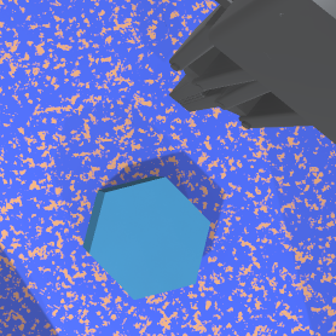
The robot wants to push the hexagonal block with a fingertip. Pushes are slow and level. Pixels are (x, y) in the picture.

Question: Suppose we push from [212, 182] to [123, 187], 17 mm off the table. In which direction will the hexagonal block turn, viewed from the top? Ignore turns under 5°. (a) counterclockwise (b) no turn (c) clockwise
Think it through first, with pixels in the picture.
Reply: In the picture, it goes mostly left.
The center of mass is at [144, 234].
The push's line passes above the center of mass.
Pushing left, above the center of mass, turns it counterclockwise.
Answer: a
